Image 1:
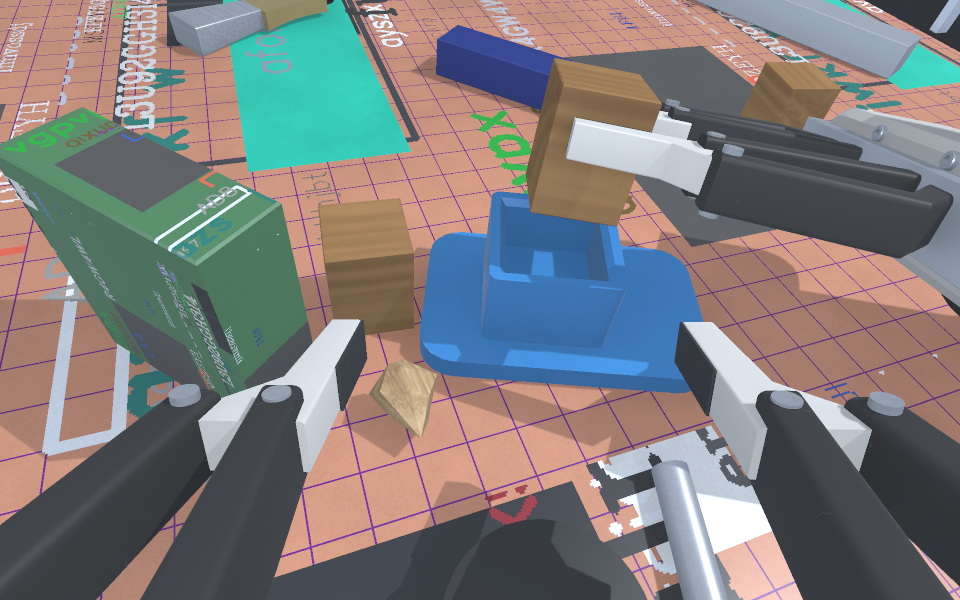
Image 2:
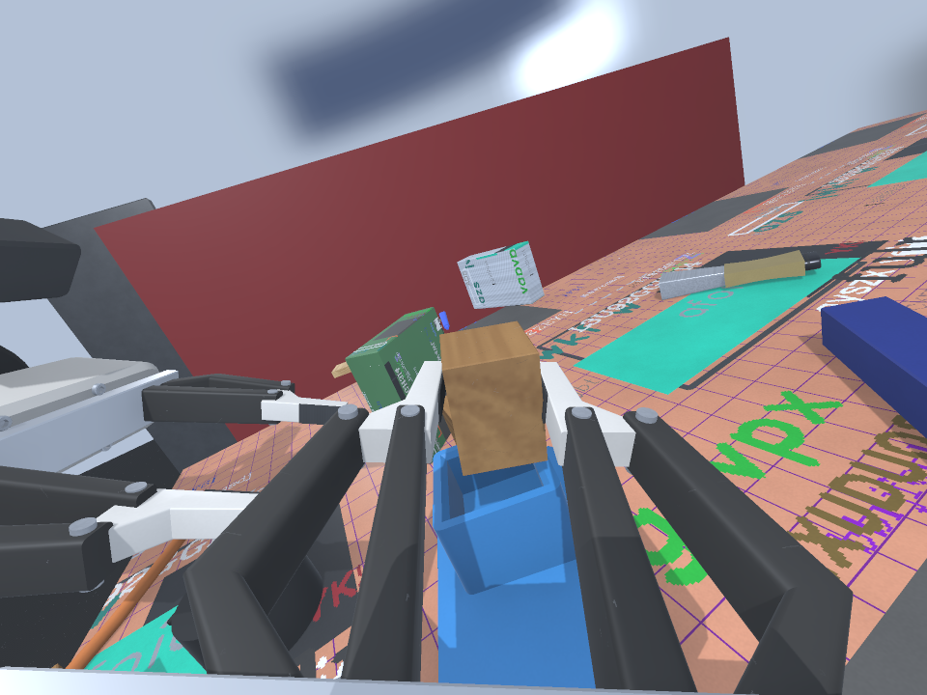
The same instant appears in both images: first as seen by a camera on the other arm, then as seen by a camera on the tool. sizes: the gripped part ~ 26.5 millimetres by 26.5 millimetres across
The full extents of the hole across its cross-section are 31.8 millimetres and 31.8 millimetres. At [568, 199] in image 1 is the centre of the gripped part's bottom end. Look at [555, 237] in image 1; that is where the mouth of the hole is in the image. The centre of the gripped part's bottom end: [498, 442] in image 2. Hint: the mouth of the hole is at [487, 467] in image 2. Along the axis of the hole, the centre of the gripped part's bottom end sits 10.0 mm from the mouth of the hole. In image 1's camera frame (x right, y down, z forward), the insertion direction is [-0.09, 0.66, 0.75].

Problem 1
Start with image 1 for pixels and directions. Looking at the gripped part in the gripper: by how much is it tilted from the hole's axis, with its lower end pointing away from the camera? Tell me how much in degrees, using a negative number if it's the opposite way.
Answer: -12
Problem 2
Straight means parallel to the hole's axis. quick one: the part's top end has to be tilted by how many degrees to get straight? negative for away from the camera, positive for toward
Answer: +12°
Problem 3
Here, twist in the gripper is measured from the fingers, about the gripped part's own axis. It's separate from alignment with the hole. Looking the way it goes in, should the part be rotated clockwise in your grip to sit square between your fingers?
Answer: Yes
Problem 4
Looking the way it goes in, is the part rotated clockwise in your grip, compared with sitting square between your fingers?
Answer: No
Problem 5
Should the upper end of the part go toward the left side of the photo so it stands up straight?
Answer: Yes
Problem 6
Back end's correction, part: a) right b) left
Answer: b
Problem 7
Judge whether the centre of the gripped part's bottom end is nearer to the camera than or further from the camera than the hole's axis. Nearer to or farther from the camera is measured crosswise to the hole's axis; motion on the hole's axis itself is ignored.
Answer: further
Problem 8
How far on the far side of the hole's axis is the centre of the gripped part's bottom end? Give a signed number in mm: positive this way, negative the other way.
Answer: 7.3
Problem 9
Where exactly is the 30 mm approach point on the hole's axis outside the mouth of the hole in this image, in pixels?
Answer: [576, 157]
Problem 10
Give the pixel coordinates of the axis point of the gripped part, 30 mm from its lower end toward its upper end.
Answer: [597, 105]
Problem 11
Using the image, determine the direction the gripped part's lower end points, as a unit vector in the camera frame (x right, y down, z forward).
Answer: [-0.17, 0.78, 0.60]
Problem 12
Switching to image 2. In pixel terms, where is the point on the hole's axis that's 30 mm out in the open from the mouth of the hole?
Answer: [458, 396]
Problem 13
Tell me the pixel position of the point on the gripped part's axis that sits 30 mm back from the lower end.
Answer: [487, 364]
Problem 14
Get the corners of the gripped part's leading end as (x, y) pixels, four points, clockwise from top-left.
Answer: [457, 426], [527, 414], [547, 461], [463, 476]
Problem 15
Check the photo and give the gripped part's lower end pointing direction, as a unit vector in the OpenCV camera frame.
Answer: [0.15, 0.91, 0.40]
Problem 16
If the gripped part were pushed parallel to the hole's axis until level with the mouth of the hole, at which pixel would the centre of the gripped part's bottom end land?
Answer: [507, 465]
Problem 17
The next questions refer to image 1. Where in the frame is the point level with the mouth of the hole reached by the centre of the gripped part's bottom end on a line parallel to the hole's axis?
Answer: [562, 223]
